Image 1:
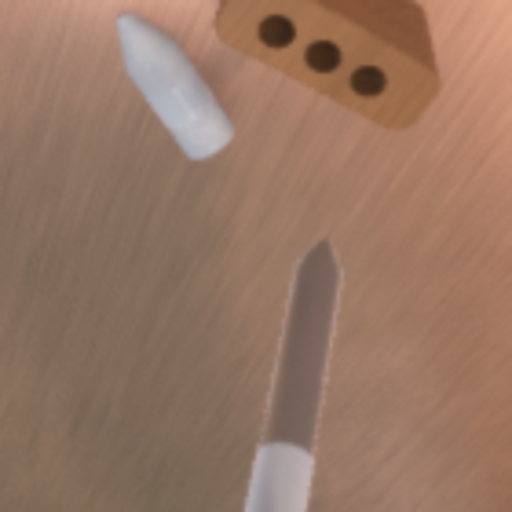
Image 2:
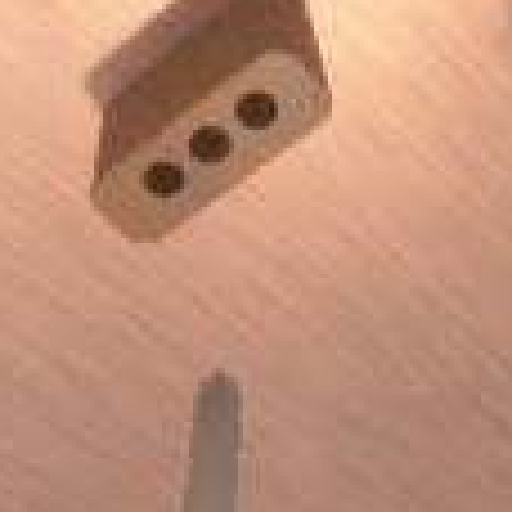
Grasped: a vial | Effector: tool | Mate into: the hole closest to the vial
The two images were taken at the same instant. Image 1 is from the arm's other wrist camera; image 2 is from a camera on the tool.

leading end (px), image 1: (324, 239)
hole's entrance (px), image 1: (323, 56)
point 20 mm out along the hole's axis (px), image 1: (322, 94)
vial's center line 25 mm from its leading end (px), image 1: (305, 345)
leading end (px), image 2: (221, 372)
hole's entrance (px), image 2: (209, 145)
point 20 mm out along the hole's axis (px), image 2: (210, 190)
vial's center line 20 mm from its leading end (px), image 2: (215, 444)
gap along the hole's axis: 77 mm
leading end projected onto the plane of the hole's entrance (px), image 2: (214, 151)
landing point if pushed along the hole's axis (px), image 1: (328, 51)
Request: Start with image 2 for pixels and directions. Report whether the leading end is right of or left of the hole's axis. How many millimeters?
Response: 1 mm right
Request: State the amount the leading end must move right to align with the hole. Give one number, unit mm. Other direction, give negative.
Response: -1
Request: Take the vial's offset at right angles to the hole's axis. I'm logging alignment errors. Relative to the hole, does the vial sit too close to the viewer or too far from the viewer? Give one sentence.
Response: It sits too far from the viewer.
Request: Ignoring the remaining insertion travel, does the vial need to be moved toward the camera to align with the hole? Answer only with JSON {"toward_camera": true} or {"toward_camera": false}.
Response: {"toward_camera": true}
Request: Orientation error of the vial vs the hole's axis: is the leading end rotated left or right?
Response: right
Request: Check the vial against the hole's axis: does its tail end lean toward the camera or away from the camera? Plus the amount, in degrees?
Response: 8° toward
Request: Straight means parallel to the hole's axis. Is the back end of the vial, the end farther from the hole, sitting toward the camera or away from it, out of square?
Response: Toward the camera
